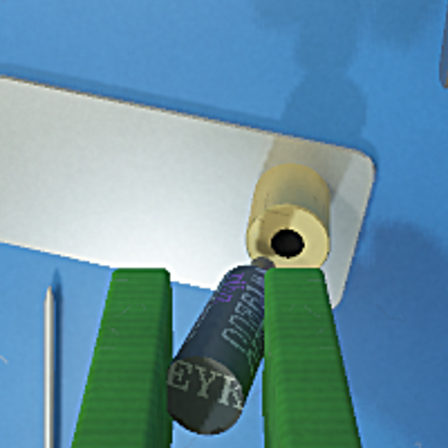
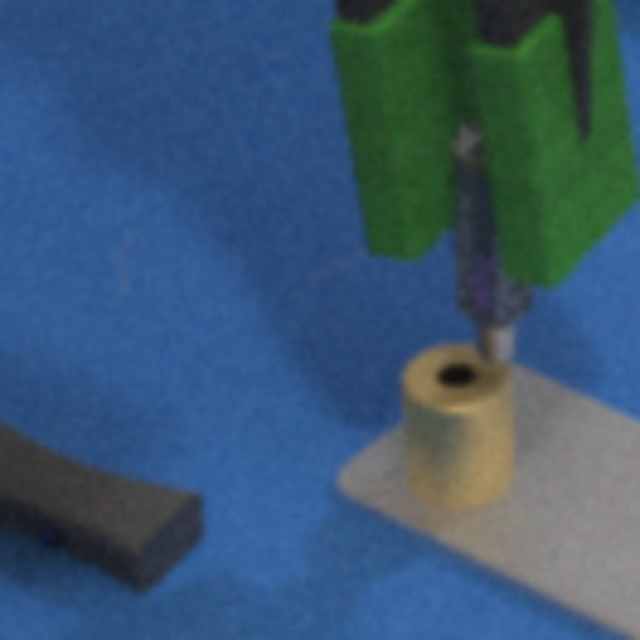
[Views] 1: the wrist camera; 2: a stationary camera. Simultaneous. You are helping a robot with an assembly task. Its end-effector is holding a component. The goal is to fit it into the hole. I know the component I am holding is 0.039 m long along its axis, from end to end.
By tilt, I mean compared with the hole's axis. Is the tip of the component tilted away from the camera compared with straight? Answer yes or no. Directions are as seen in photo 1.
yes

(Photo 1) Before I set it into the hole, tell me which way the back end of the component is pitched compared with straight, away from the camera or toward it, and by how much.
Toward the camera by 8°

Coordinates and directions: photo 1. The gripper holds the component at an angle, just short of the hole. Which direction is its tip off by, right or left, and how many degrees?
Right, 8 degrees

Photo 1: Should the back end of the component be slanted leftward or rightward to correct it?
It should be slanted rightward.

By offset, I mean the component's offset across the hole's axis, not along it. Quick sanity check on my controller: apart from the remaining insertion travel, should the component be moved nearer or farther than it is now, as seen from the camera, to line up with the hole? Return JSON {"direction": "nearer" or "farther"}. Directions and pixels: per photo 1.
{"direction": "nearer"}

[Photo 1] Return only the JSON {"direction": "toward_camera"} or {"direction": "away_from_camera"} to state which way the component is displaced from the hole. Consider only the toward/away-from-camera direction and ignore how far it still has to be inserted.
{"direction": "away_from_camera"}
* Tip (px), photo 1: [263, 270]
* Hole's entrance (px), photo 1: [287, 243]
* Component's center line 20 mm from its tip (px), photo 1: [236, 324]
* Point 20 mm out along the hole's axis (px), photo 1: [281, 313]
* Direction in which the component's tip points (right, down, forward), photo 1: [0.24, -0.18, 0.95]
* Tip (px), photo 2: [494, 350]
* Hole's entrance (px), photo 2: [456, 375]
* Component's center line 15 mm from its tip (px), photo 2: [494, 274]
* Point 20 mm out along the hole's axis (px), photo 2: [451, 254]
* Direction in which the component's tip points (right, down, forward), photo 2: [-0.02, 0.73, 0.68]
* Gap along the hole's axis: 3 mm
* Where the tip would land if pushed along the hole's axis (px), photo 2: [495, 369]
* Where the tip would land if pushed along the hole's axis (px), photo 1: [264, 260]
